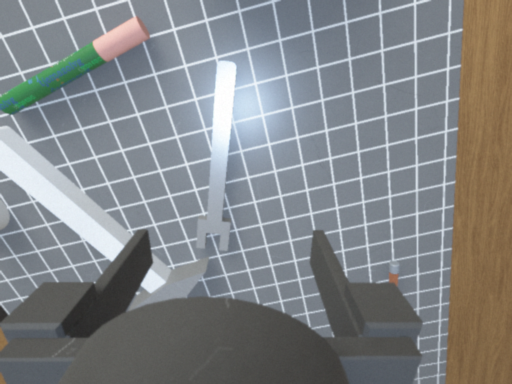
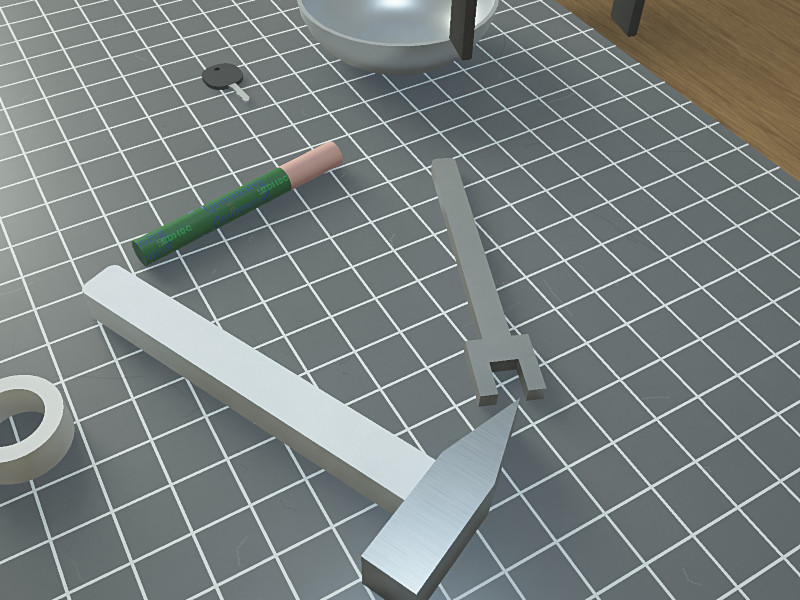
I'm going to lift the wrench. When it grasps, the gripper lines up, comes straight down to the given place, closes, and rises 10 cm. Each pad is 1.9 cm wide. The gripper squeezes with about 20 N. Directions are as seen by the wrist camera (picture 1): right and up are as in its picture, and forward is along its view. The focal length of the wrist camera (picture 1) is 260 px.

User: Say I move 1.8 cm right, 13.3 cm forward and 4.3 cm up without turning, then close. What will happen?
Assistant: A finger hits the wrench on the way in.

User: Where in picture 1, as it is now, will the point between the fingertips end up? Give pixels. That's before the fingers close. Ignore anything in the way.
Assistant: (262, 174)

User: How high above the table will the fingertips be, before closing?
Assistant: 0.4 cm
